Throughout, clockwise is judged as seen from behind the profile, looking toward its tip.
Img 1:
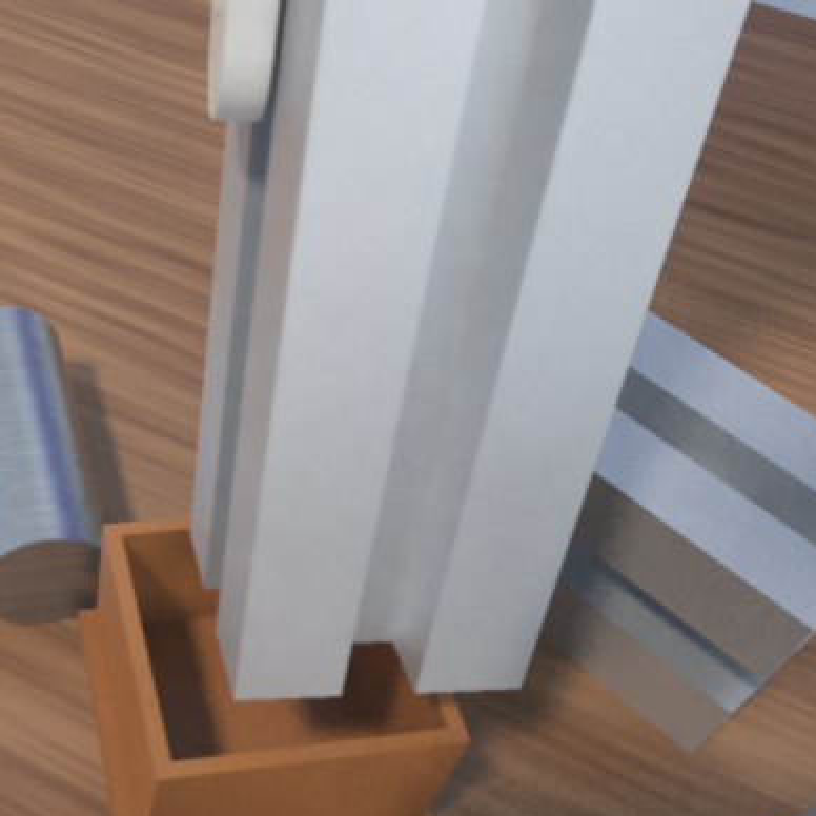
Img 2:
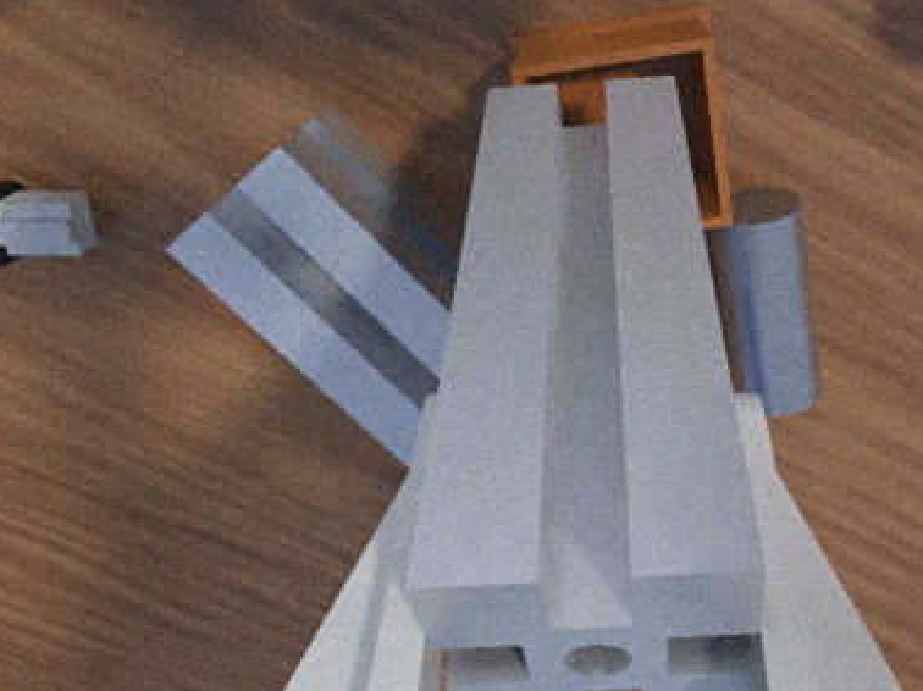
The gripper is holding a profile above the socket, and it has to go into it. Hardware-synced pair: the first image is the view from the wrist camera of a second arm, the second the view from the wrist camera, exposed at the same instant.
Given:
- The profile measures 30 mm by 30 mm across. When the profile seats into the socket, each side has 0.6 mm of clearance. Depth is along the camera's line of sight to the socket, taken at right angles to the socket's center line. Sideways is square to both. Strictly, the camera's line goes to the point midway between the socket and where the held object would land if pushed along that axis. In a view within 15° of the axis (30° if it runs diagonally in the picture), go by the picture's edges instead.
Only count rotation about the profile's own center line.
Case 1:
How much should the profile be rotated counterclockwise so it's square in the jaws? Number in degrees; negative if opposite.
-4

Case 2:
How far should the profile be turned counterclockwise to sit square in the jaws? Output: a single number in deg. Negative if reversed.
-4
